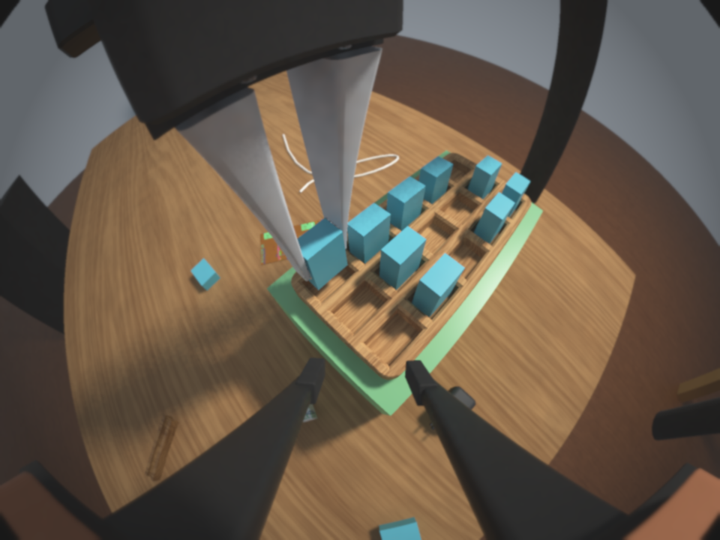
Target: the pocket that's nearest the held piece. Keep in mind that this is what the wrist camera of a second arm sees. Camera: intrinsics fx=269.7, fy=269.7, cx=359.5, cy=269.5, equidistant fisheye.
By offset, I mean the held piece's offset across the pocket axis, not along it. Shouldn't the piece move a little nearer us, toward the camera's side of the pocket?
Yes
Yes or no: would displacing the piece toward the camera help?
Yes
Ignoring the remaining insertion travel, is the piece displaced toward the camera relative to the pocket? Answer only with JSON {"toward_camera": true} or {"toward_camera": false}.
{"toward_camera": false}
